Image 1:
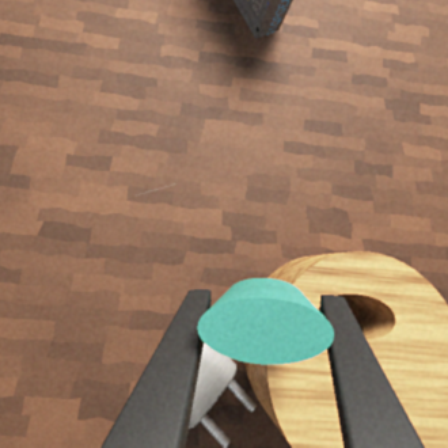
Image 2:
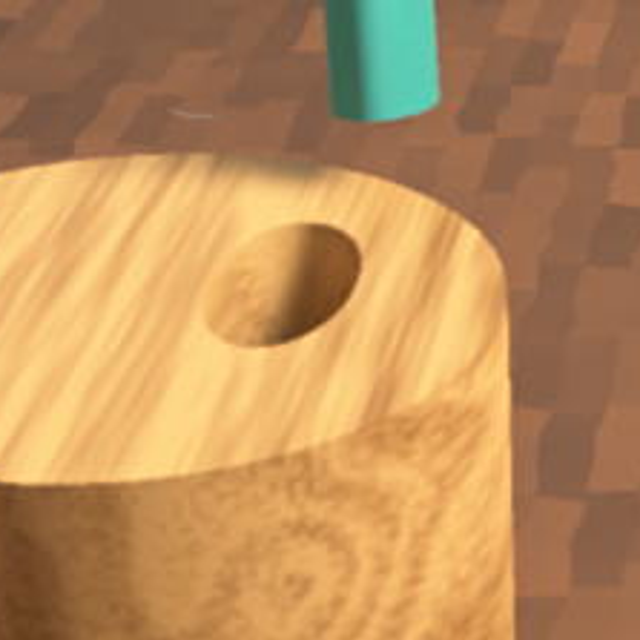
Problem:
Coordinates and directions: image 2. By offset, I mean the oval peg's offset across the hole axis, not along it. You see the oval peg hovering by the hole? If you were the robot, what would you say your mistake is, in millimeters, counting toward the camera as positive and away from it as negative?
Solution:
-40.8 mm
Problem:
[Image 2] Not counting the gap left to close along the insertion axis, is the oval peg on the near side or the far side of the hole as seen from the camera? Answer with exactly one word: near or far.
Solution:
far
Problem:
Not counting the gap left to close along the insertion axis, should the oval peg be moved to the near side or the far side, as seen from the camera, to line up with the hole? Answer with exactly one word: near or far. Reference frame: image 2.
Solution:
near
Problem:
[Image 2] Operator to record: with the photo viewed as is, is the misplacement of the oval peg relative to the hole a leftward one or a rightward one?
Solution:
Rightward
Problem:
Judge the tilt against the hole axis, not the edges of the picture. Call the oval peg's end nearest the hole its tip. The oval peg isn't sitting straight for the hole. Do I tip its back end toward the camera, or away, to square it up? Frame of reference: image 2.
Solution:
Toward
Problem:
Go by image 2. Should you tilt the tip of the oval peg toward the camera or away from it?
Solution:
away
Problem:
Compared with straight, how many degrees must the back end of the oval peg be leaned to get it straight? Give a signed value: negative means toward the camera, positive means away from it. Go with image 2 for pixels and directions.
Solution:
-13°
